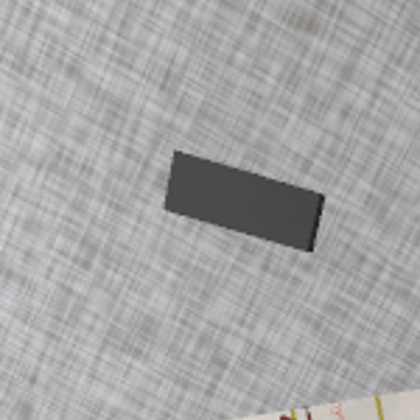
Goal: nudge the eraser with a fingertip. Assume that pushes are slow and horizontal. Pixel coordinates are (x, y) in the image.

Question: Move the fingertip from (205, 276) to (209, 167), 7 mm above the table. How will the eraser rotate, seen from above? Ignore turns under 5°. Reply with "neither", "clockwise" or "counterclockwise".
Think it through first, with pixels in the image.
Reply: In the image, it goes mostly up.
The center of mass is at (245, 202).
The push's line passes left of the center of mass.
Pushing up, left of the center of mass, turns it clockwise.
Answer: clockwise
